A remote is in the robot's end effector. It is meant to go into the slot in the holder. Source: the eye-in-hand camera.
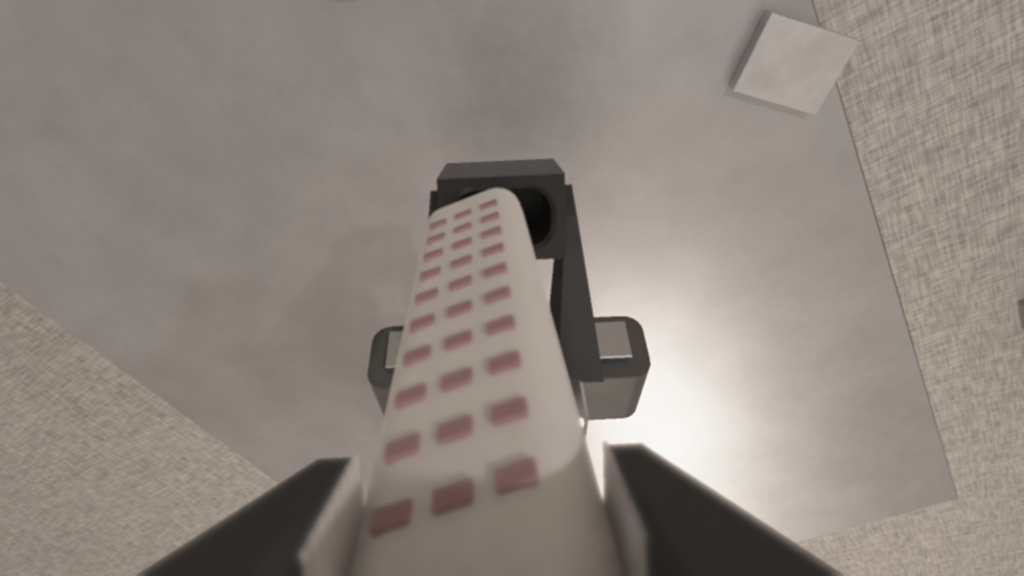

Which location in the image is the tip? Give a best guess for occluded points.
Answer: (475, 224)

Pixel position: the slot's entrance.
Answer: (502, 219)

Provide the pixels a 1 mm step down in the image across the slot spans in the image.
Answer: 2.9

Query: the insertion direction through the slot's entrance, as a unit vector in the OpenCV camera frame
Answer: [-0.02, -0.35, 0.94]

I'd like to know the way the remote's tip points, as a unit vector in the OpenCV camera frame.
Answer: [-0.06, -0.44, 0.90]

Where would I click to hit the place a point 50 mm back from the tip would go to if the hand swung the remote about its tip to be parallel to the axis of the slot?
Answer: (468, 272)

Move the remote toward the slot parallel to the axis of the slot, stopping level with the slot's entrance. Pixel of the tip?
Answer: (476, 218)

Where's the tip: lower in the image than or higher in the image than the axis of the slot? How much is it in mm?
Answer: 0 mm

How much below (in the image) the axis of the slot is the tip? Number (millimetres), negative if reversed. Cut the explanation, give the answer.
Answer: 0

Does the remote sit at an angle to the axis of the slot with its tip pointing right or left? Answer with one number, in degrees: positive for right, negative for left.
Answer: -2

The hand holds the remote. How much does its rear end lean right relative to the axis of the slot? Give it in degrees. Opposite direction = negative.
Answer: 2

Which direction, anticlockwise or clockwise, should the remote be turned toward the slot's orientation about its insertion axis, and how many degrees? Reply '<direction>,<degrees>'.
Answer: clockwise,19

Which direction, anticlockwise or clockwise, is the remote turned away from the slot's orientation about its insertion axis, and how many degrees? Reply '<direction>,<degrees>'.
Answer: anticlockwise,19

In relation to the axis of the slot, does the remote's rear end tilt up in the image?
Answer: no

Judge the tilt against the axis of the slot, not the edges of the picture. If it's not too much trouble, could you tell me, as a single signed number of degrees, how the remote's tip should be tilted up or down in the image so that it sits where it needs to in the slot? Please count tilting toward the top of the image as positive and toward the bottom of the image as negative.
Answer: -5°

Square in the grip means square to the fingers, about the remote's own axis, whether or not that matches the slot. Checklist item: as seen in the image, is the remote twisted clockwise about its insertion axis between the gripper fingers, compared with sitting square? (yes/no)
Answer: No

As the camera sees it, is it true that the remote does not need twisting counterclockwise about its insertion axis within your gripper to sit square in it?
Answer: Yes
